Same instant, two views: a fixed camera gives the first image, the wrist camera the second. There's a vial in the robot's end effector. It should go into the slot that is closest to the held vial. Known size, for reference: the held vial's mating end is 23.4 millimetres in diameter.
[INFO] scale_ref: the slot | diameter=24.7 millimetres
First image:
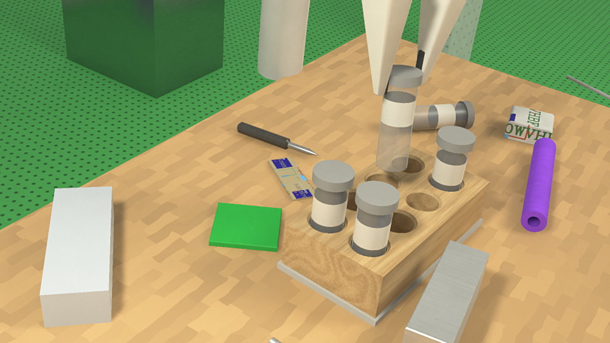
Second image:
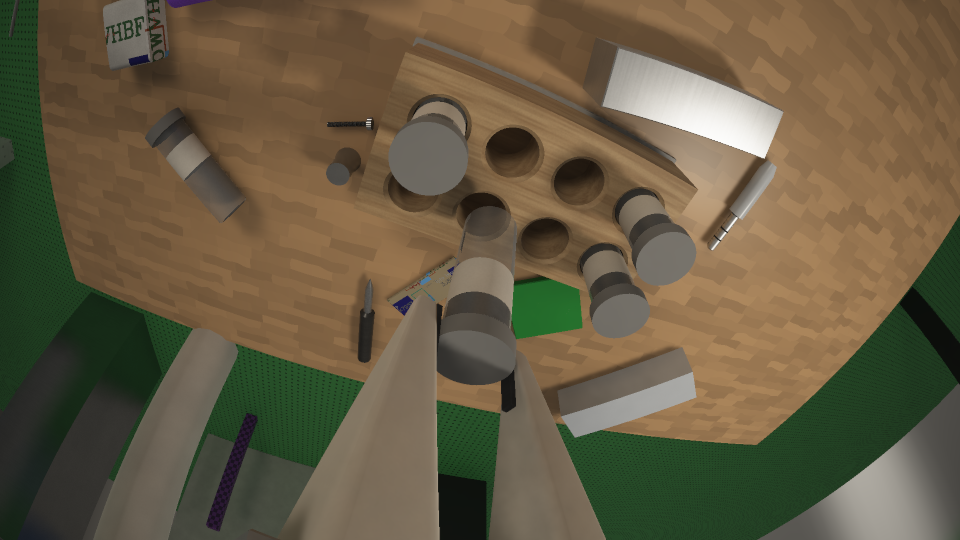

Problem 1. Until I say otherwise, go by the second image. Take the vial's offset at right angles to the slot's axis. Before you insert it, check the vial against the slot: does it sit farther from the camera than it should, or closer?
Closer
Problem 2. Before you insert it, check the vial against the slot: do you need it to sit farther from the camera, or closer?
Farther
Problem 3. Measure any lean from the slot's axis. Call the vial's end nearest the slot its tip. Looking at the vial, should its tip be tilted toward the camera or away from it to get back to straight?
away
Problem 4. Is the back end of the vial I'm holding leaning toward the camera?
No.
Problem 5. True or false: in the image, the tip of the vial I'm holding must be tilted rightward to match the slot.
False
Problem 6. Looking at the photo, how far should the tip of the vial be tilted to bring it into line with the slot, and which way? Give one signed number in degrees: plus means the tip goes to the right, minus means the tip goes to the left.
-5°
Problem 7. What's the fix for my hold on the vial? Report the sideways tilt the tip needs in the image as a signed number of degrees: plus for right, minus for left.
-5°
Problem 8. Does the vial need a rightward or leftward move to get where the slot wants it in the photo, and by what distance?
Leftward, 4.4 mm
